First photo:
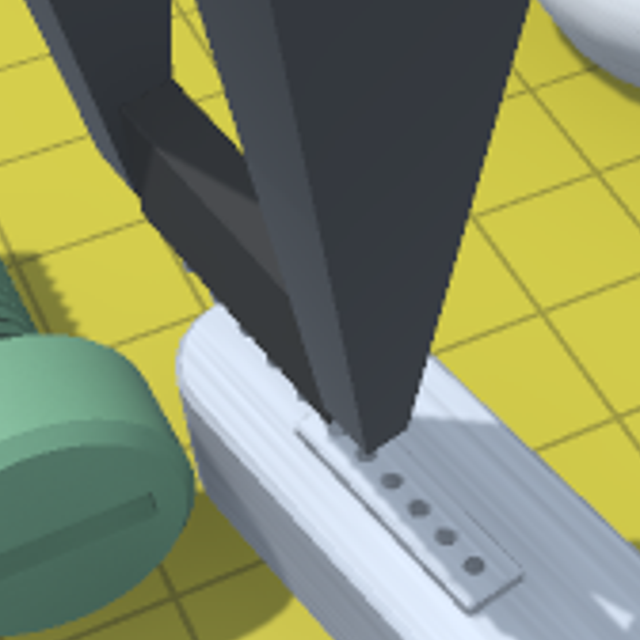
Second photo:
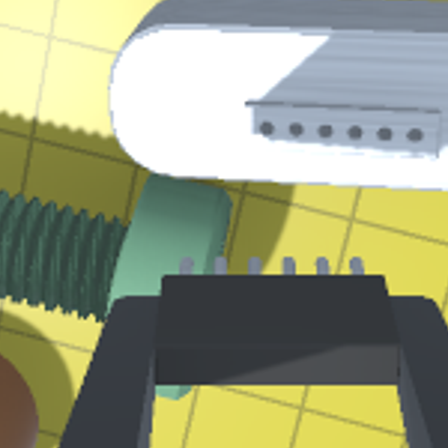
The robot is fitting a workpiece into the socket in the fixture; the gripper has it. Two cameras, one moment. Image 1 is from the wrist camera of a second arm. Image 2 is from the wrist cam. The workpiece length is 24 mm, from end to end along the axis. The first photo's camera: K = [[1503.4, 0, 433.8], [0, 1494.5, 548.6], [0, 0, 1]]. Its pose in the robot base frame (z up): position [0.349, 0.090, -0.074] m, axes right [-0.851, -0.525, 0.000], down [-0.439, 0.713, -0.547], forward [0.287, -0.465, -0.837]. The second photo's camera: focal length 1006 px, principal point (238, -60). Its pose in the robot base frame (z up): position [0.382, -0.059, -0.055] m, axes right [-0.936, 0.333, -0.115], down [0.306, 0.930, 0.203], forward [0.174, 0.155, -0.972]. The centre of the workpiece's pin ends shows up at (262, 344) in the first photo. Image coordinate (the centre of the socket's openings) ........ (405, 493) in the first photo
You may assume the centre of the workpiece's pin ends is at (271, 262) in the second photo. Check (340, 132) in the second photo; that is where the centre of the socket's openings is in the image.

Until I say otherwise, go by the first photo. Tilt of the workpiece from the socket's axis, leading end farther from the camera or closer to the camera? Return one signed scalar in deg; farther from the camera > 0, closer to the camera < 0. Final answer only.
7

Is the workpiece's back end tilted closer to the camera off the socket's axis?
Yes

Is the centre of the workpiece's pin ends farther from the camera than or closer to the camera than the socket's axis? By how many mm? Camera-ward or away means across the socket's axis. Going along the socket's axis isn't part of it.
Farther, 2 mm

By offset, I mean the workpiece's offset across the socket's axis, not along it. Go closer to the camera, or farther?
Closer.
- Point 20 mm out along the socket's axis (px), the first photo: (402, 384)
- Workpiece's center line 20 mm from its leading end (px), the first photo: (247, 222)
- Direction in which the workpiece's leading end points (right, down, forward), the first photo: [-0.03, 0.44, 0.90]
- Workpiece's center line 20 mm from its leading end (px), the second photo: (276, 348)
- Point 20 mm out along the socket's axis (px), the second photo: (338, 183)
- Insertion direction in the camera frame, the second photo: [0.11, -0.20, 0.97]
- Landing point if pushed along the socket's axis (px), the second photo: (283, 187)
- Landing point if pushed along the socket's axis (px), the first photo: (283, 487)
